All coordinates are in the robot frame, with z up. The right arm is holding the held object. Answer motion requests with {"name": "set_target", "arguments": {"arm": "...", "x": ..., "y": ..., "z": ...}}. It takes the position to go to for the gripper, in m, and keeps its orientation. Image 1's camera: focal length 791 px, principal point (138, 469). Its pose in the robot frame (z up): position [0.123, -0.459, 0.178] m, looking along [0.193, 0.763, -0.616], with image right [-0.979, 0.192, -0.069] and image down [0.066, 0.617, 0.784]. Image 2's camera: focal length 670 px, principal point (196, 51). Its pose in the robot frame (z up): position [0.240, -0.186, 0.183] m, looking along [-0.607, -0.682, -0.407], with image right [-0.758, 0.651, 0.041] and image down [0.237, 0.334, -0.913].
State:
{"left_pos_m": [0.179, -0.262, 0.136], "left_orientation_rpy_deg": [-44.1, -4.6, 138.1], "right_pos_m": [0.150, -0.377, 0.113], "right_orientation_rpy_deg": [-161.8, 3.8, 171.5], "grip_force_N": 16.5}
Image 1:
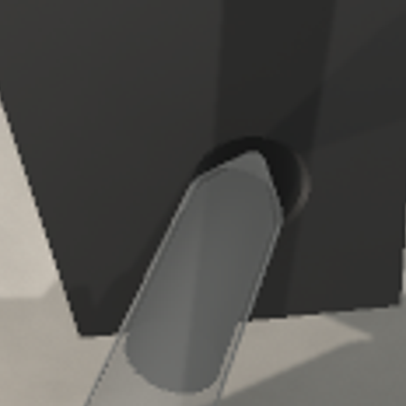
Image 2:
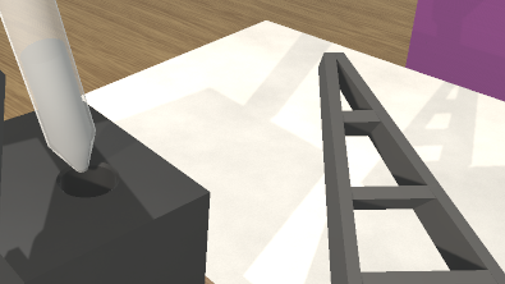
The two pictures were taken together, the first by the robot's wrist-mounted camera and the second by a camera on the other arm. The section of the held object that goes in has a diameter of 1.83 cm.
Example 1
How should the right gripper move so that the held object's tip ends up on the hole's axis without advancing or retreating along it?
{"name": "set_target", "arguments": {"arm": "right", "x": 0.151, "y": -0.371, "z": 0.113}}
